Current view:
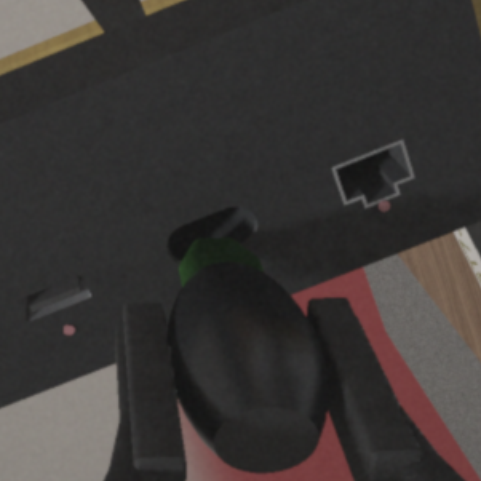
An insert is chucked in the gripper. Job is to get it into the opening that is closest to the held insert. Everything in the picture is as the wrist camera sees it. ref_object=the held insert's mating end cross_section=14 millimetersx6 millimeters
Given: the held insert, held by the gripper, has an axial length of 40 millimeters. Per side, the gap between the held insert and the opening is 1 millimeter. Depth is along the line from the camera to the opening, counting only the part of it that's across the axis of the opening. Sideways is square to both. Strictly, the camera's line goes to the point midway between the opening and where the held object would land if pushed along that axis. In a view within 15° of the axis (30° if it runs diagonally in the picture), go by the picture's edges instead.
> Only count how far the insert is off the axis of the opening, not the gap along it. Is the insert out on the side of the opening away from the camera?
Yes
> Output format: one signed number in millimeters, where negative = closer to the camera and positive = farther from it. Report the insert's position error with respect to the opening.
1.8
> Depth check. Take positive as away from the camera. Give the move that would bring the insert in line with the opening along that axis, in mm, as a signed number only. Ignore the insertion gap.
-1.8
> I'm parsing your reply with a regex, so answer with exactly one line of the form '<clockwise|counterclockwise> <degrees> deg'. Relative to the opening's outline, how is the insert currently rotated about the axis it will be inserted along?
clockwise 20 deg
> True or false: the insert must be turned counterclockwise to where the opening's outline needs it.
True
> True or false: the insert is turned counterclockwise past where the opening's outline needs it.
False
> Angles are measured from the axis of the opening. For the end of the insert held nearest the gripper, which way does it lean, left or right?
left
